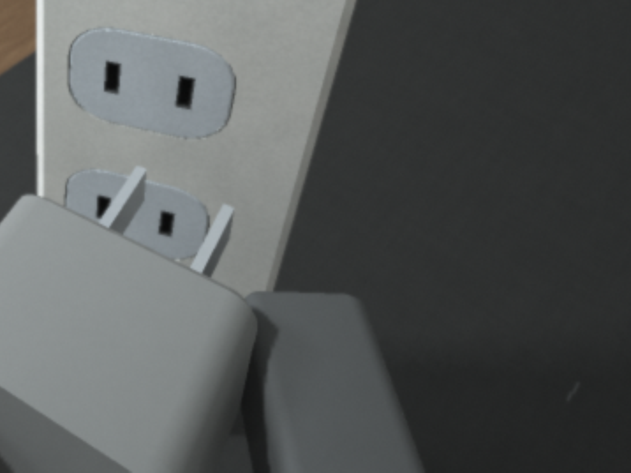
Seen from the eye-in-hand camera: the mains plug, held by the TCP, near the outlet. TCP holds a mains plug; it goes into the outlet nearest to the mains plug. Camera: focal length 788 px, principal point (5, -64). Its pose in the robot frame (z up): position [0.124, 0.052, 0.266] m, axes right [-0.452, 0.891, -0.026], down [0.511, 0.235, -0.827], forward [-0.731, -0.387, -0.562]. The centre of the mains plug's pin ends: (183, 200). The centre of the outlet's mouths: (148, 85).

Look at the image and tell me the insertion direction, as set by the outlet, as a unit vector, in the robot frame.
[-0.99, -0.15, 0.00]
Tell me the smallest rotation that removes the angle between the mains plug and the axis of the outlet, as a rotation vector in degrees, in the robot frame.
[0, 2, 16]
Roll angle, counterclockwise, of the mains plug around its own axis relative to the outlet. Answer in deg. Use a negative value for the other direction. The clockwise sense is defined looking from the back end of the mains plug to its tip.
2.2
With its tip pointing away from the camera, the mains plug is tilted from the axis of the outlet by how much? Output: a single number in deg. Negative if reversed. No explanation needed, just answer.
1.4
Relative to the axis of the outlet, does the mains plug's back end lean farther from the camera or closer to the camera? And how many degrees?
1.4 degrees closer
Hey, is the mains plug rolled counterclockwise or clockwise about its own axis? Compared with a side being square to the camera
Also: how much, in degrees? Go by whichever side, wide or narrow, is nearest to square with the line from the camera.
15.1 degrees counterclockwise
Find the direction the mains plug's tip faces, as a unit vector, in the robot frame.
[-0.99, 0.12, -0.04]
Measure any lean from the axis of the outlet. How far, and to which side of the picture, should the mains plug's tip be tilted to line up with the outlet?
15.6° to the left
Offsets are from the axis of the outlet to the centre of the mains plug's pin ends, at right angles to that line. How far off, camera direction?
7 mm too close to the camera.
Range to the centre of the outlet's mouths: 14.2 cm
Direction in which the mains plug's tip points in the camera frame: [0.55, -0.45, 0.70]
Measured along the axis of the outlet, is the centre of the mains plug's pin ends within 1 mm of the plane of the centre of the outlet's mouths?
No
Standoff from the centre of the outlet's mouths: 27 mm
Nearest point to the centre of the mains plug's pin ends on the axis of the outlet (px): (117, 212)
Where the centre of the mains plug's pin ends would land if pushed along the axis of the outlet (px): (205, 68)
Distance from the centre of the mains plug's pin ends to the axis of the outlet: 11 mm
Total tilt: 15.7 degrees
